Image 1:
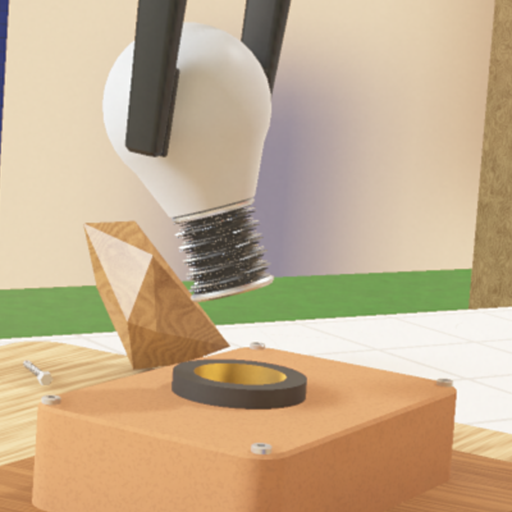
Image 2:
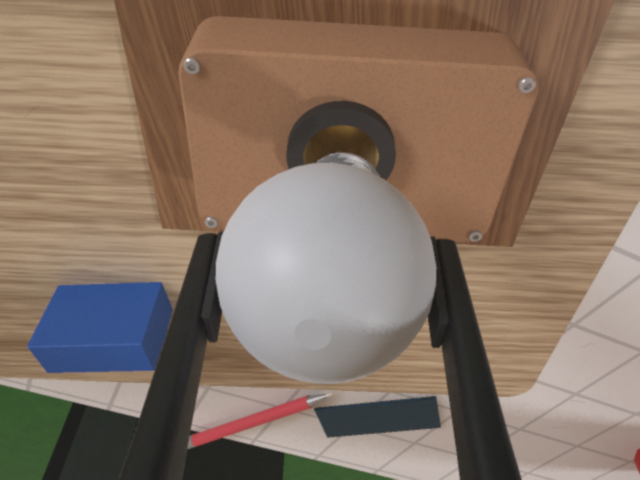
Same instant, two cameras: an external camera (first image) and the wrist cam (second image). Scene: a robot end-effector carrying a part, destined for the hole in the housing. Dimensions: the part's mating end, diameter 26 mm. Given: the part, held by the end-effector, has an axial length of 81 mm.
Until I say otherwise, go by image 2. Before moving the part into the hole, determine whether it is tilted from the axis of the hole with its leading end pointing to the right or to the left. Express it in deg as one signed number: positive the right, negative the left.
4
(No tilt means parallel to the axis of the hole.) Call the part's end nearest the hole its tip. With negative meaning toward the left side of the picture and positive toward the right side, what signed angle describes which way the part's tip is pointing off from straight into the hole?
+4°
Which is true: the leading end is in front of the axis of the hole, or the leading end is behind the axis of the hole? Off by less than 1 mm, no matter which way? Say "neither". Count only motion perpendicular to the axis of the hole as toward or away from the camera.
In front
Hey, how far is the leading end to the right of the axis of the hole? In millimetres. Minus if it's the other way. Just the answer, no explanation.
1
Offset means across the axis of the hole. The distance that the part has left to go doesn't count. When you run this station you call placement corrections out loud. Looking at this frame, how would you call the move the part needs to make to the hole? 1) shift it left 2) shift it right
1
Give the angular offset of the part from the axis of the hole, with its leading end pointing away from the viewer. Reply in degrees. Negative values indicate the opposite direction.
18
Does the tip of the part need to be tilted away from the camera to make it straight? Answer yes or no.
no
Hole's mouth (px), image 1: x=239, y=373
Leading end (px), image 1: x=233, y=291
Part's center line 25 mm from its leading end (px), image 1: x=212, y=209
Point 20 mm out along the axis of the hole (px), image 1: x=244, y=307
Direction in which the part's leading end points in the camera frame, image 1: [0.24, 0.97, 0.03]
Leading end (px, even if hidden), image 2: x=343, y=189
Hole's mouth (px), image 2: x=340, y=158
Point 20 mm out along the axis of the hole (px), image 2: x=341, y=192
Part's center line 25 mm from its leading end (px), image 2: x=336, y=218
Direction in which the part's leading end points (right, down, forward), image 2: [0.11, -0.42, 0.90]
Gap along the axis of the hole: 24 mm
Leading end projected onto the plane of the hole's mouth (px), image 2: x=342, y=148
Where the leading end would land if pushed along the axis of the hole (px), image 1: x=227, y=371
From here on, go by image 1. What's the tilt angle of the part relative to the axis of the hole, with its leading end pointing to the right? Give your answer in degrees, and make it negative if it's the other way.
18
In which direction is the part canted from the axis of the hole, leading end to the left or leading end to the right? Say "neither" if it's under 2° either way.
Right
